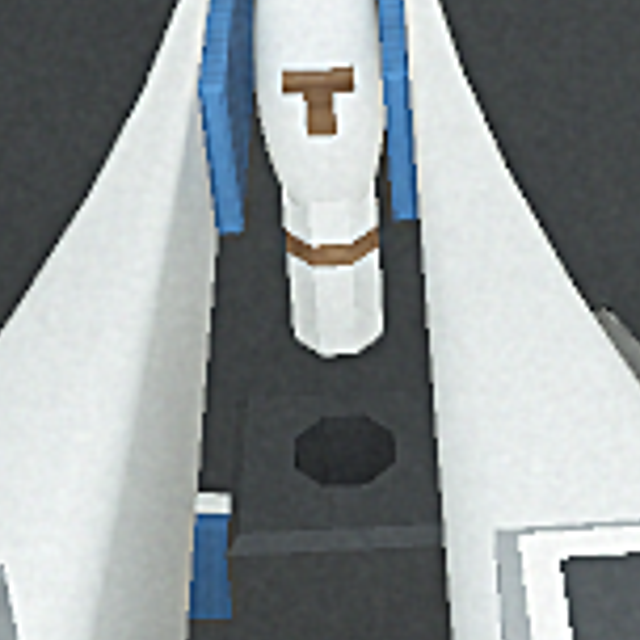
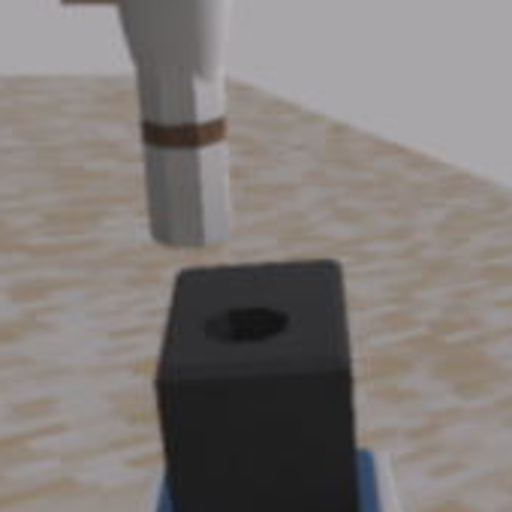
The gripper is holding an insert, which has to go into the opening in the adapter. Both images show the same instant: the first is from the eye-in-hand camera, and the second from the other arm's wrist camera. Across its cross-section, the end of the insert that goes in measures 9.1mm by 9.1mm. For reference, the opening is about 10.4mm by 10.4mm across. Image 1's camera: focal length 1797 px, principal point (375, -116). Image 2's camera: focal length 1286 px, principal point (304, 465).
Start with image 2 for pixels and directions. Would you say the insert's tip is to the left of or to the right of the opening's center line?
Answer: Left
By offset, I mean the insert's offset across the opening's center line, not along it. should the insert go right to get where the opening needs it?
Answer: yes
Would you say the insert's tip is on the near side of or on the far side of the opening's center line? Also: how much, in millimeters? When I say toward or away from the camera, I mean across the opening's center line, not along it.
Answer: 0.5 mm to the far side
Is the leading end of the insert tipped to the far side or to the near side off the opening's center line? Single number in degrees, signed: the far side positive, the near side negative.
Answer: 0
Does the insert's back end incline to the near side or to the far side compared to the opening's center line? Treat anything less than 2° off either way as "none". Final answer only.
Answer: none
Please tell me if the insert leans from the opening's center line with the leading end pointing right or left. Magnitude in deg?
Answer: 2° left
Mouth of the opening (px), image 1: (344, 450)
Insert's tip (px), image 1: (339, 327)
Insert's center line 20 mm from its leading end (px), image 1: (327, 167)
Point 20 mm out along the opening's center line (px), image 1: (333, 291)
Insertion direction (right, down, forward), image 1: [0.05, 0.91, 0.41]
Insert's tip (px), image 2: (191, 236)
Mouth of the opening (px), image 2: (244, 324)
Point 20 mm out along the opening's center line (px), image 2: (229, 160)
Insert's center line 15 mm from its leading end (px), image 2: (182, 105)
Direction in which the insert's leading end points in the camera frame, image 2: [0.02, 0.87, 0.49]
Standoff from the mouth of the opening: 11.5 mm
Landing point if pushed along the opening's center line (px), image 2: (201, 327)
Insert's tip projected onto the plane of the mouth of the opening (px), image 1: (345, 415)
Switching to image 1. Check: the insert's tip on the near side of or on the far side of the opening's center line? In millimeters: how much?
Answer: 5.2 mm to the far side
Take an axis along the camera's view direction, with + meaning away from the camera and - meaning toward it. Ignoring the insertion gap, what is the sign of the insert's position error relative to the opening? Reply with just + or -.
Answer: +
